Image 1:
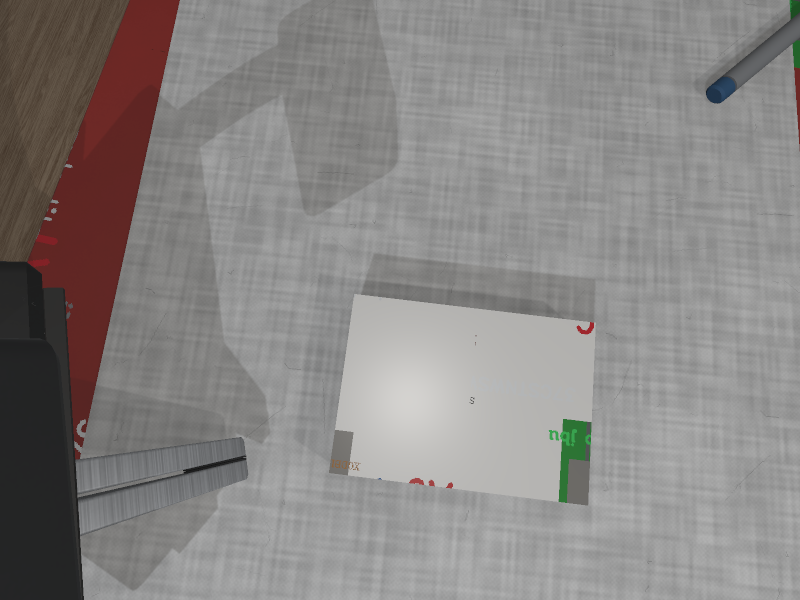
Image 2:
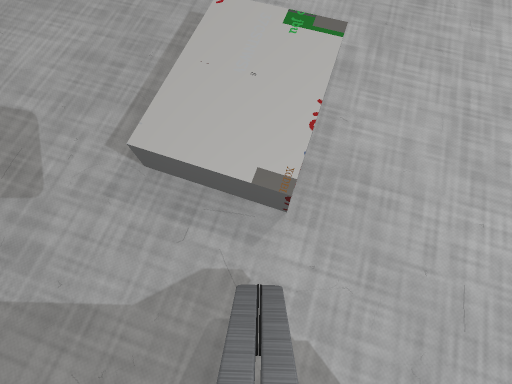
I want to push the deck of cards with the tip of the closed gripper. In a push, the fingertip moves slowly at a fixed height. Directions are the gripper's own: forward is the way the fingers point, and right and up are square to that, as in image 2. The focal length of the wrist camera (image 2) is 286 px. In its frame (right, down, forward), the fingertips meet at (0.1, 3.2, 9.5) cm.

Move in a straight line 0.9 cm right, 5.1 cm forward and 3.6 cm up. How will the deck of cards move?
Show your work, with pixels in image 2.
The push goes from (259, 288) to (284, 130).
In image 2, it goes mostly up.
The center of mass is at (248, 92). Projected to the push's height, it's at (248, 87).
The push's line passes right of the center of mass.
Pushing up, right of the center of mass, turns it counterclockwise.
Answer: It slides, and turns counterclockwise by about 15° (seen from above).
